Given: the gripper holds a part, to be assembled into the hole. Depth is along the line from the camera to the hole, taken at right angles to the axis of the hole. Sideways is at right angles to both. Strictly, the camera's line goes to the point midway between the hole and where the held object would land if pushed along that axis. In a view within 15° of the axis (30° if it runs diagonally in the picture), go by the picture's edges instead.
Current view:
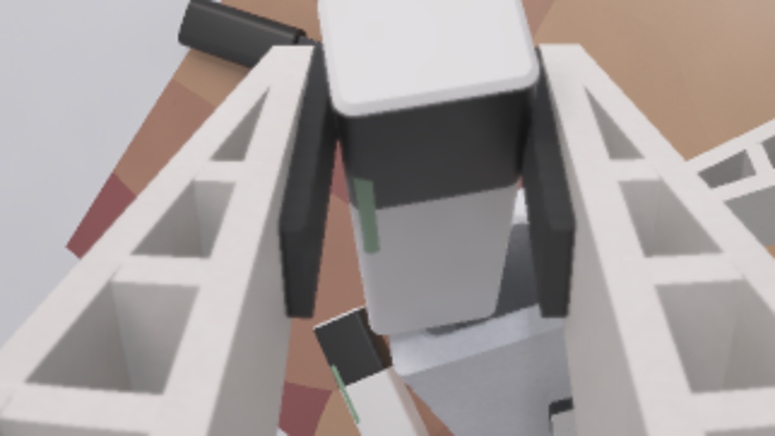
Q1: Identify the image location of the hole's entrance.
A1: (478, 276)
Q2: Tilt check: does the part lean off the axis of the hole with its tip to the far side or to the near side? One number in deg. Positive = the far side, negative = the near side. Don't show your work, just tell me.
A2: 19
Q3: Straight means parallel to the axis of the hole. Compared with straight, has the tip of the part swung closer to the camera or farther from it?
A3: farther
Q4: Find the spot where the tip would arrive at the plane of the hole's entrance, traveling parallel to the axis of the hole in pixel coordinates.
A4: (435, 296)
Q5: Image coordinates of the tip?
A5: (427, 285)
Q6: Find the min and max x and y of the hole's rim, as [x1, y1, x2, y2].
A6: [409, 215, 552, 337]
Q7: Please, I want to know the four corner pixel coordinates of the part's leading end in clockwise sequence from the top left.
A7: (363, 257), (475, 238), (491, 312), (376, 332)
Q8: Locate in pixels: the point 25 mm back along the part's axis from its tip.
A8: (426, 209)
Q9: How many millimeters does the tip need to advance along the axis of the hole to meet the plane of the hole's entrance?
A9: 3.2 mm
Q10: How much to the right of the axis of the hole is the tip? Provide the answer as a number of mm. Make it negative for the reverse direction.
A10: -5.8
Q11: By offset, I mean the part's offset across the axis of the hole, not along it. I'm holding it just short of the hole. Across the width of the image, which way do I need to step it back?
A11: To the right.
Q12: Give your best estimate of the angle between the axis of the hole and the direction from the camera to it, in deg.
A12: 33°
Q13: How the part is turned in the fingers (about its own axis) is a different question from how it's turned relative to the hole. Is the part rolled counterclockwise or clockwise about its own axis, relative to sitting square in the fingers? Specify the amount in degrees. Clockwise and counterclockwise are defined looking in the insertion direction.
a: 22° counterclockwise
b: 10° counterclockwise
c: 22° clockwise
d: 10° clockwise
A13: b
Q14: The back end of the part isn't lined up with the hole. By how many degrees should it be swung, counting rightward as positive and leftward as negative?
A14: -11°
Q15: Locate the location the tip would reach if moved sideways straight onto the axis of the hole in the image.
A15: (470, 264)
